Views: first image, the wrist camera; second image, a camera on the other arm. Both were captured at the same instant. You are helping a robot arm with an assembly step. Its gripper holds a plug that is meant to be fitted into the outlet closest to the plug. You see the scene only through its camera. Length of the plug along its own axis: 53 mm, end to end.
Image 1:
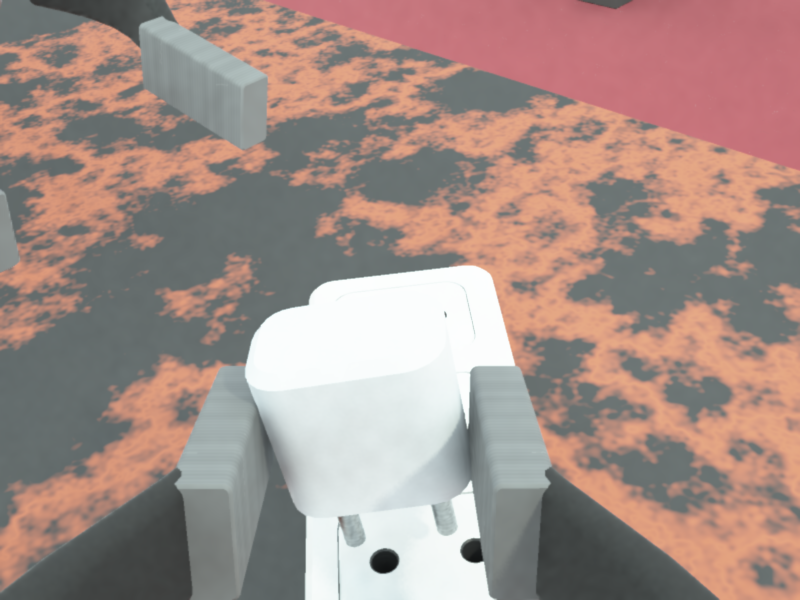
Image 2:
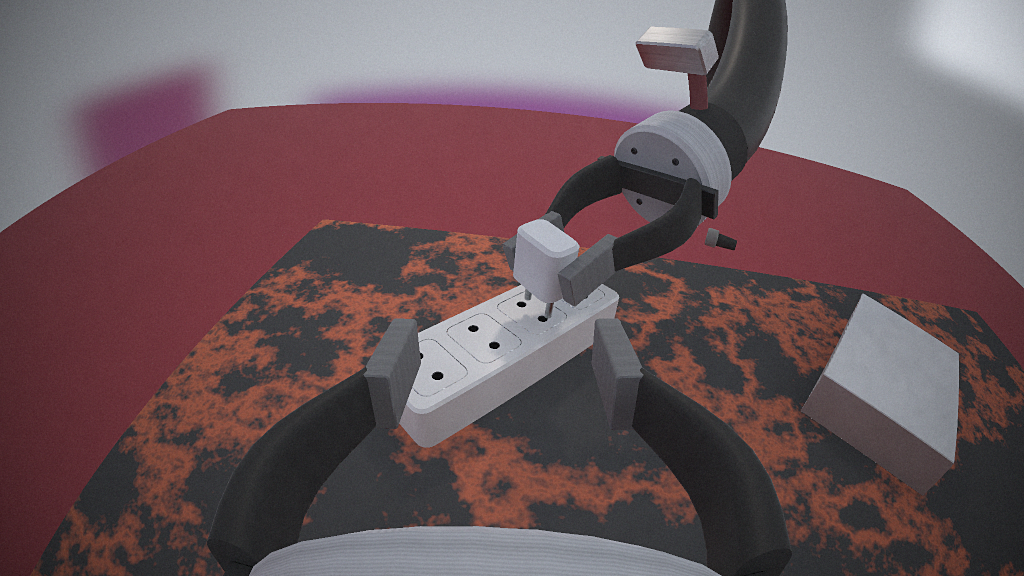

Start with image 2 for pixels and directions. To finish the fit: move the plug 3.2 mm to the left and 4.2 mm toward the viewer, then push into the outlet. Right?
Not yet. That move goes the wrong way. Swing the plug's back end 6.2 deg away from the viewer, pivoting on its lower end. Roll it 3.9 deg anticlockwise, as seen from its back end. Move the plug 3.2 mm to the left and 4.2 mm away from the viewer. Then slide it straight in.
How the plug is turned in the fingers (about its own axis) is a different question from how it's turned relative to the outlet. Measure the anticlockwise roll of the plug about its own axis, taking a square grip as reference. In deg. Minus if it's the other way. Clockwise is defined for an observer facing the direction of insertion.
-0.6
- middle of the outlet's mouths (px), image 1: (429, 555)
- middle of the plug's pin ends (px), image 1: (401, 534)
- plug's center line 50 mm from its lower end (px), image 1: (346, 344)
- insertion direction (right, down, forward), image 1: [0.10, 0.78, 0.61]
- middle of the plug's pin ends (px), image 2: (537, 307)
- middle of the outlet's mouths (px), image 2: (531, 311)
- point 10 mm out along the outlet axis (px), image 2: (533, 298)
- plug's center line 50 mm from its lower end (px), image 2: (547, 239)
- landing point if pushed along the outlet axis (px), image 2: (536, 316)
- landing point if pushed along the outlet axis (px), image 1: (404, 554)
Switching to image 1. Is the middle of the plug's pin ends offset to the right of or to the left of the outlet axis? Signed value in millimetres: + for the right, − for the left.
-5.2
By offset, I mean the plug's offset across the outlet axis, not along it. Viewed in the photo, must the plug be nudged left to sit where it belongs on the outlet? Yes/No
No
